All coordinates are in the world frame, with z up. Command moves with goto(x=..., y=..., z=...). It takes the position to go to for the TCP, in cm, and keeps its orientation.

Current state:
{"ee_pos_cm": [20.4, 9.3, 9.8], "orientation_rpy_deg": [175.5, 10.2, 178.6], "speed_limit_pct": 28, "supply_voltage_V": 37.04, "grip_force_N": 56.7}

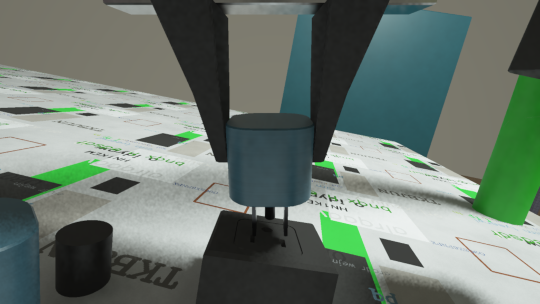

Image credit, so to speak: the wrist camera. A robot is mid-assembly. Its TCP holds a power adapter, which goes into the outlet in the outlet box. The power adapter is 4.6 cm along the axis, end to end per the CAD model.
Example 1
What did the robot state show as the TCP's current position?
[20.4, 9.3, 9.8]
